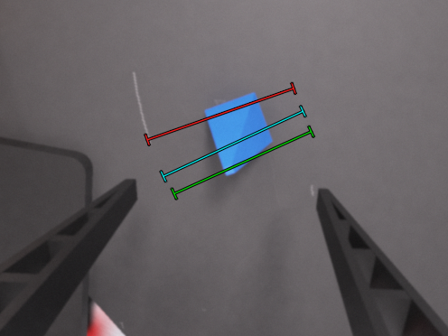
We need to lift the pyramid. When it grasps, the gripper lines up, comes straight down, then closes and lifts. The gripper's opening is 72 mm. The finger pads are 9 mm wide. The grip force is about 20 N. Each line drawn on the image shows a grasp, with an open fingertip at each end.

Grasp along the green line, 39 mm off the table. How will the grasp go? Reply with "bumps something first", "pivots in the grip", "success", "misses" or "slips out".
success
